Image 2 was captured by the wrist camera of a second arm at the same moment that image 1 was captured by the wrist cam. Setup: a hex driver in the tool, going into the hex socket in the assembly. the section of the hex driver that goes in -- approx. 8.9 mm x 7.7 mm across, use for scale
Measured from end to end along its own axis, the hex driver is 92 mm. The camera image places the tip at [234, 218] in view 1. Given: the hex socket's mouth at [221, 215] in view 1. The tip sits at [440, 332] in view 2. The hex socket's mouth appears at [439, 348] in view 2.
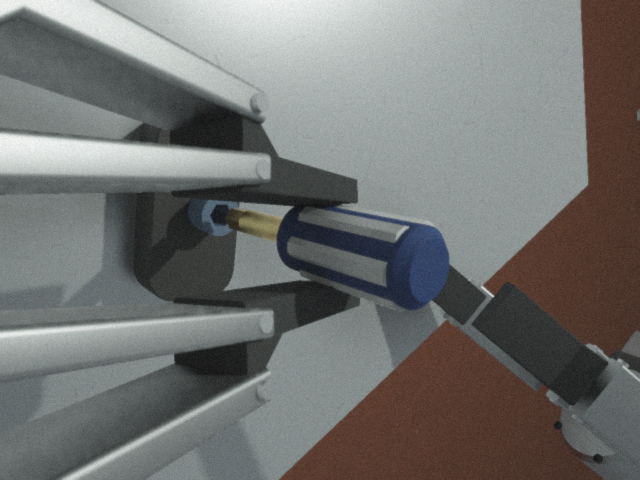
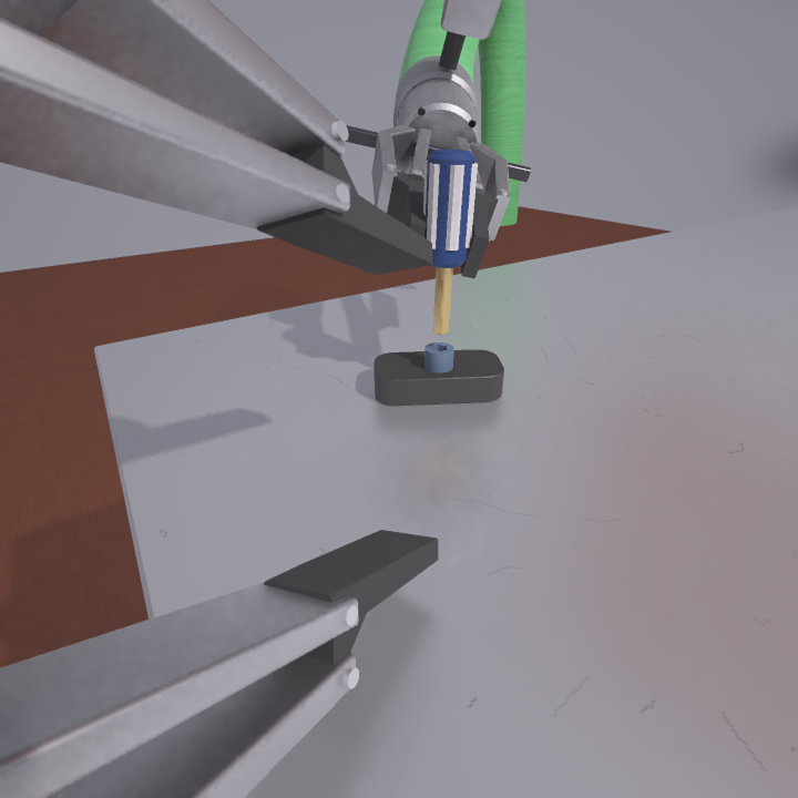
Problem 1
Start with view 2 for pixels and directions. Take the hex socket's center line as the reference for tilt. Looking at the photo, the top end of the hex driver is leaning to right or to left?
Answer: right
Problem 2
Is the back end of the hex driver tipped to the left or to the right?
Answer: right
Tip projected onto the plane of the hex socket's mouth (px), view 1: [221, 213]
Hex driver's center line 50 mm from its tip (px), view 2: [446, 241]
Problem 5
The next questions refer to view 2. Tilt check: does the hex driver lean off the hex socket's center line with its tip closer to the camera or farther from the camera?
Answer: Farther
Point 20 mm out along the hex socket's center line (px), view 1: [248, 224]
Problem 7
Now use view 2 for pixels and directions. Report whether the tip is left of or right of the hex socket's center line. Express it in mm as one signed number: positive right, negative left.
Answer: 0.6
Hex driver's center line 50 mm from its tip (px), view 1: [321, 241]
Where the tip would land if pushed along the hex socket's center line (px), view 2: [440, 348]
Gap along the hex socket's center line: 9.7 mm
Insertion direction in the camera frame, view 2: [0.02, 0.87, 0.49]
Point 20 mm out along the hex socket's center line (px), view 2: [440, 314]
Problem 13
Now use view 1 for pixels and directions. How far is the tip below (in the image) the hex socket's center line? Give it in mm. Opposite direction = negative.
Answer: -0.6
